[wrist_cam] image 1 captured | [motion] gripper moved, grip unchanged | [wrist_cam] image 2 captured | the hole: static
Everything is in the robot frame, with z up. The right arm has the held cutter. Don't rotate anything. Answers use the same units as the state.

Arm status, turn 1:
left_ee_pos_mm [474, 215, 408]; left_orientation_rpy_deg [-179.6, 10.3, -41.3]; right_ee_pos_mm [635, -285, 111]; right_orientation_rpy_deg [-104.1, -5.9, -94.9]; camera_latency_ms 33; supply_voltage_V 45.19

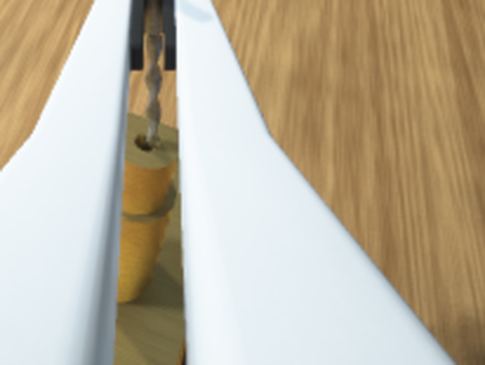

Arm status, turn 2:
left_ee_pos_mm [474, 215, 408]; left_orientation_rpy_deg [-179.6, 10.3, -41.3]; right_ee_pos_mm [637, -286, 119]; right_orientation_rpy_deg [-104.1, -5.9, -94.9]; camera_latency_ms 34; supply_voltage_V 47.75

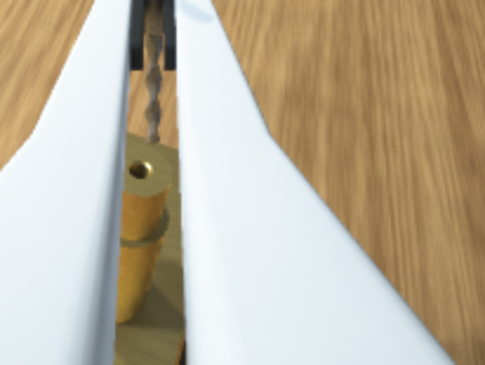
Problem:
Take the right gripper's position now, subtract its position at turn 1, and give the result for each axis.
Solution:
[2, -1, 8]
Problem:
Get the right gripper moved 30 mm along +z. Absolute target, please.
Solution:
[637, -286, 149]
